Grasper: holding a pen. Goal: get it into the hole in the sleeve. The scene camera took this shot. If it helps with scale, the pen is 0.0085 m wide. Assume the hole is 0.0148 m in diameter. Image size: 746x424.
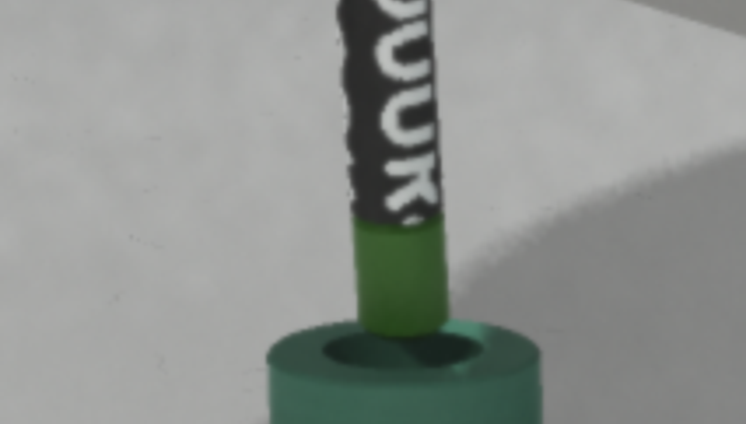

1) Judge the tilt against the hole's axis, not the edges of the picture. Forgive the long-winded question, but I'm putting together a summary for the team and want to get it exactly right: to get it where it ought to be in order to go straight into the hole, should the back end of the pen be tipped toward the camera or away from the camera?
Away

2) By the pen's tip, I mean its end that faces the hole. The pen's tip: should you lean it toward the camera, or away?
toward

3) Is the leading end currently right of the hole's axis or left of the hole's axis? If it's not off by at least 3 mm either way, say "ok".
ok

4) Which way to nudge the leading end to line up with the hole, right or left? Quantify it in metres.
Left, 0.0003 m

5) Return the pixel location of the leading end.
(404, 327)

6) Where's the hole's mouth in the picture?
(402, 348)

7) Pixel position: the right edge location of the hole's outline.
(483, 347)

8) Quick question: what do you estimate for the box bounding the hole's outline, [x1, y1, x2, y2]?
[321, 329, 483, 369]

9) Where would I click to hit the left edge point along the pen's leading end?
(369, 328)

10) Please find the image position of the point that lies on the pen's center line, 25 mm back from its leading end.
(388, 69)

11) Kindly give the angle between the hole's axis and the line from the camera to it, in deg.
75.5°

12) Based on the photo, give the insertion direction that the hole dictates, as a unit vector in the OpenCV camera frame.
[0.05, 1.00, 0.09]

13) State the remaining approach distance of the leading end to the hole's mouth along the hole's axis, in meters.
0.0018 m

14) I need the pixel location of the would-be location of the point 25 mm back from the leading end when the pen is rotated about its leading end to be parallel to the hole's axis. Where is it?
(395, 58)

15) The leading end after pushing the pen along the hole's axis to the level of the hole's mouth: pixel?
(405, 346)
